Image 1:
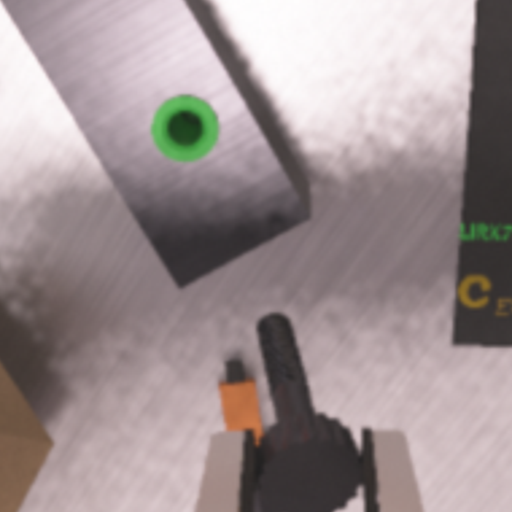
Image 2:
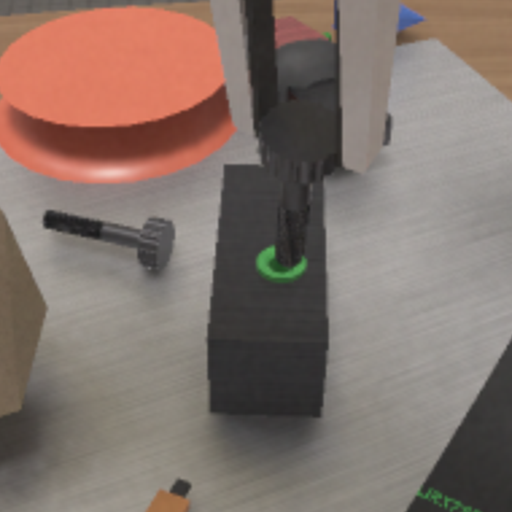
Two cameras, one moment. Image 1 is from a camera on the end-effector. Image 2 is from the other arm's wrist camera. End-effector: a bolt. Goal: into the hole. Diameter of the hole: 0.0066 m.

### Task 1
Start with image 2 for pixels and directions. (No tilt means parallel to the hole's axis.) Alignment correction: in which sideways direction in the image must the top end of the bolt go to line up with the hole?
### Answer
Left

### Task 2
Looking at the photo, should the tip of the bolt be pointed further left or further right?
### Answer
It should be pointed further right.

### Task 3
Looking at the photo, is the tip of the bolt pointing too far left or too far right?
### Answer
It's pointing too far left.

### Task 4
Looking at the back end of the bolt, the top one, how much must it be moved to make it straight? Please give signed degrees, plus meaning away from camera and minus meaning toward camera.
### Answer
+15°

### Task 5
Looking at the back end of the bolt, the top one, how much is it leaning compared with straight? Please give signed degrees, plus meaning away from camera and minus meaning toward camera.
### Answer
-15°

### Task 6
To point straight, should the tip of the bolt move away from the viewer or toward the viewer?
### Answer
toward

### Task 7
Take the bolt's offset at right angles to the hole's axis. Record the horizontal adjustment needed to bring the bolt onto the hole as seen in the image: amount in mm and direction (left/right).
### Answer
1.6 mm left

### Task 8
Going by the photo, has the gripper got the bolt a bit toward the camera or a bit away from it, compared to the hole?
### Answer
A bit toward the camera, 30.8 mm.
